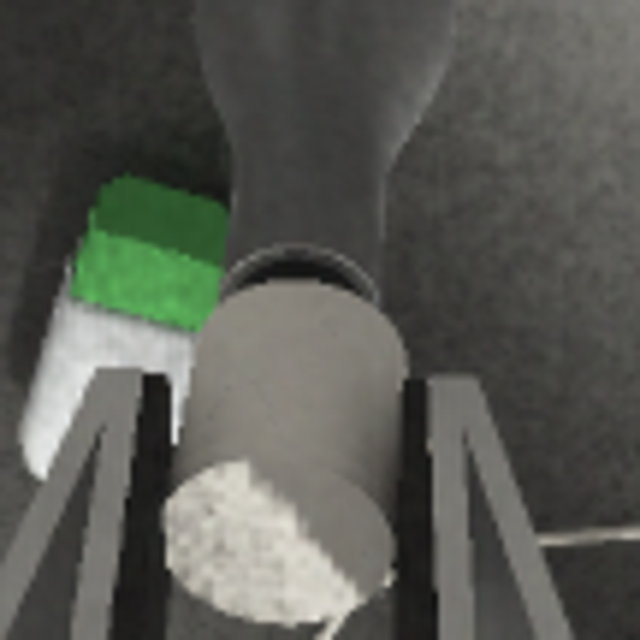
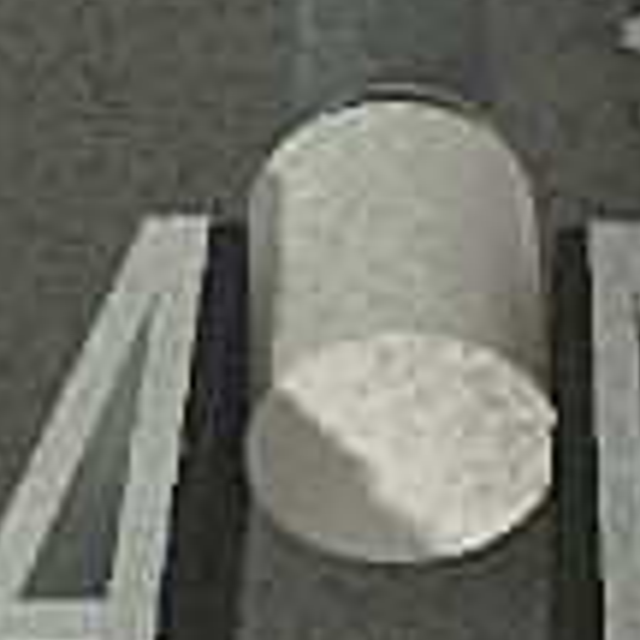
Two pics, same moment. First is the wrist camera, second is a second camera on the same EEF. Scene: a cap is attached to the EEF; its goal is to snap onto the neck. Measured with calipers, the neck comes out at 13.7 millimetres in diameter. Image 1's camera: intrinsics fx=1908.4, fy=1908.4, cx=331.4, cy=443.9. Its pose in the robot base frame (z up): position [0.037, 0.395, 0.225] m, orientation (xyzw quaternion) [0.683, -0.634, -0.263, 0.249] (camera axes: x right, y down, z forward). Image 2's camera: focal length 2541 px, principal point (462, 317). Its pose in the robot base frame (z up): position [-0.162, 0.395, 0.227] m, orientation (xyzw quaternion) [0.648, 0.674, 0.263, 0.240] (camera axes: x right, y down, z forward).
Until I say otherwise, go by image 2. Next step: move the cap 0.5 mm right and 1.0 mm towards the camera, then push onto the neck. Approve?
Not yet. That move goes the wrong way. Shift the cap 0.5 mm right and 1.0 mm away from the camera. Then guide it straight on.

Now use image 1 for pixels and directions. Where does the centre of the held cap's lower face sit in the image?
(301, 362)

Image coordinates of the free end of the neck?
(298, 313)

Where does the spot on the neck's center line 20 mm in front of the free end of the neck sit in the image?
(283, 478)

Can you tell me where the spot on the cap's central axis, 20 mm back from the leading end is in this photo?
(277, 537)

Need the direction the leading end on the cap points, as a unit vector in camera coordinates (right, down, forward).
[0.08, -0.68, 0.73]

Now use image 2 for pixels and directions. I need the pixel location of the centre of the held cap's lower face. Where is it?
(391, 214)

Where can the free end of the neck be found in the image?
(399, 174)

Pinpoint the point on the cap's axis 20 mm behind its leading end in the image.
(402, 443)

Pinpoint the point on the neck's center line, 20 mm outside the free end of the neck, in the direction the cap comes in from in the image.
(399, 394)

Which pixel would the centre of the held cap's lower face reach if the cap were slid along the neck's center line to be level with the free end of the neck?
(391, 162)

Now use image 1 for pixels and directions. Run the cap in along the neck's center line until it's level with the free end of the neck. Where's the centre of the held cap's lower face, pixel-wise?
(304, 322)
